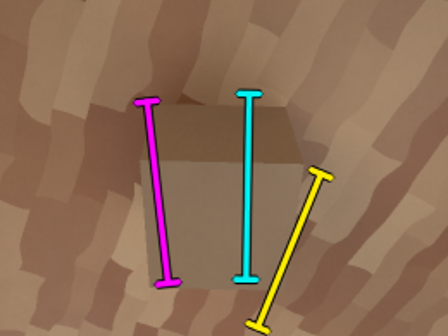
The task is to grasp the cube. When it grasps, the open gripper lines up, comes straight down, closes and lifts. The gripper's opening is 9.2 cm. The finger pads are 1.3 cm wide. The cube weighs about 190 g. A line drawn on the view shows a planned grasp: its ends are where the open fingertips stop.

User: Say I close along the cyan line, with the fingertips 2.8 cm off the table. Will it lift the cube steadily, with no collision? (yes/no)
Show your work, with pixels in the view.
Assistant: Open fingertips: [249, 93] and [246, 279]
Way in: clear.
The fingers overlap it by 3.1 cm from their tips.
Width at the pads: 6.0 cm
Once gripped, the pads press on it head-on.
Weight: about 190 g
Center of mass: [218, 195], 1.3 cm horizontally from the middle of where it's gripped
The pads can hold that.
Answer: yes
